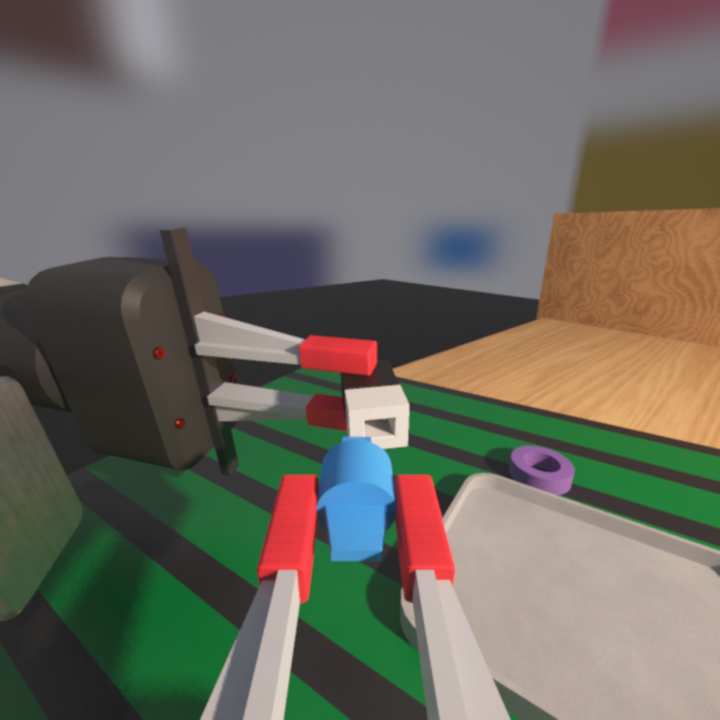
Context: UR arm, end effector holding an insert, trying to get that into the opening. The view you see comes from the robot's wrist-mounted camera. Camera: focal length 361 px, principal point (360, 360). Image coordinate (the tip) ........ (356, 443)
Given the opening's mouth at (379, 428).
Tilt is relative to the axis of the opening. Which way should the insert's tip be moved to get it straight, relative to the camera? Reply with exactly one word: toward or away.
toward

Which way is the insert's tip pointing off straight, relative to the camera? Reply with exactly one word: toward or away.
away

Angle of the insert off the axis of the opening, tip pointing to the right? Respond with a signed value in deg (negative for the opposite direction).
+6.8

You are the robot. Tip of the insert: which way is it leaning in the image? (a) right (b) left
a

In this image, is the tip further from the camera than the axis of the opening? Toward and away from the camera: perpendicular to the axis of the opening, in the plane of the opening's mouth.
Yes

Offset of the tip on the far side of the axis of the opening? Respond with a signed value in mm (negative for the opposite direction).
+3.1

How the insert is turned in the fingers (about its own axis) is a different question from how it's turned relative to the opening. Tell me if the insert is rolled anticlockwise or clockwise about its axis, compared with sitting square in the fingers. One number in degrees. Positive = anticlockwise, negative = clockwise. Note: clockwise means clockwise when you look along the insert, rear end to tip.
0.0

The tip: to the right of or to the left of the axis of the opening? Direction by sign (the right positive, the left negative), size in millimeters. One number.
-8.7

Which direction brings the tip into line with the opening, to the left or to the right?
Right
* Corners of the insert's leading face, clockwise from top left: (344, 436), (369, 436), (368, 450), (344, 450)
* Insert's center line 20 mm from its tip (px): (356, 485)
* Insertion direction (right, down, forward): [-0.13, -0.43, 0.89]
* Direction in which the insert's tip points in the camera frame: [-0.01, -0.41, 0.91]
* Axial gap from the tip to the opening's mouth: 0.8 mm
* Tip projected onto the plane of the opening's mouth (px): (356, 442)
